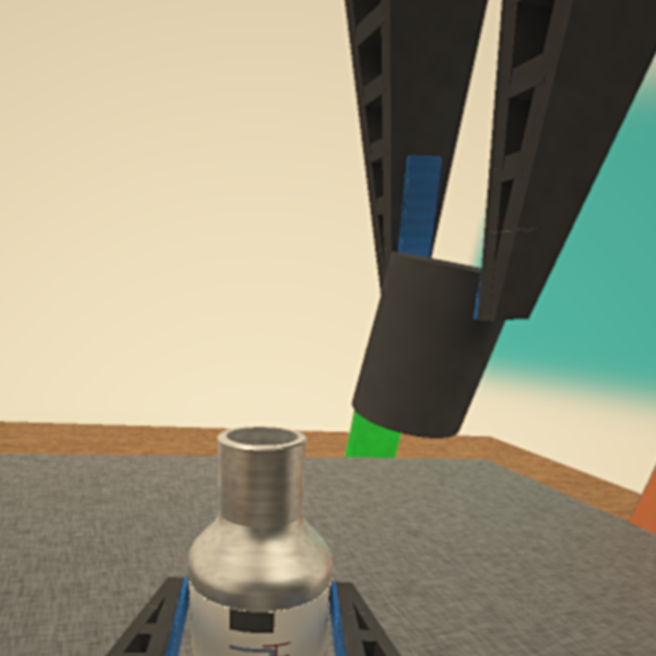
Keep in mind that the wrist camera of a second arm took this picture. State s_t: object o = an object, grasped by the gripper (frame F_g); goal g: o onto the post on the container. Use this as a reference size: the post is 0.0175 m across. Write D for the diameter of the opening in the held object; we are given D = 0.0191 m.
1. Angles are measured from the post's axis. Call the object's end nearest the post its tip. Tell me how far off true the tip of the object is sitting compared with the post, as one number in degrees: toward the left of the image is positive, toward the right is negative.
9°

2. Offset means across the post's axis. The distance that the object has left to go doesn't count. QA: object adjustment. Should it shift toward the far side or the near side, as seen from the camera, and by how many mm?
Near side, 9.1 mm

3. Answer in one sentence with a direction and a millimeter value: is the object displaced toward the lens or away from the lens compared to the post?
It is displaced 9.1 mm away from the lens.

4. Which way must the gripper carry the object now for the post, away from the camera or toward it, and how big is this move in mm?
Toward the camera, 9.1 mm.

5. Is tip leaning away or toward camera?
away

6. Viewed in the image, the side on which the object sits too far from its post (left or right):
Right

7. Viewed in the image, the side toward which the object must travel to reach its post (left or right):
Left

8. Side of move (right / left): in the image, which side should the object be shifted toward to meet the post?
Left
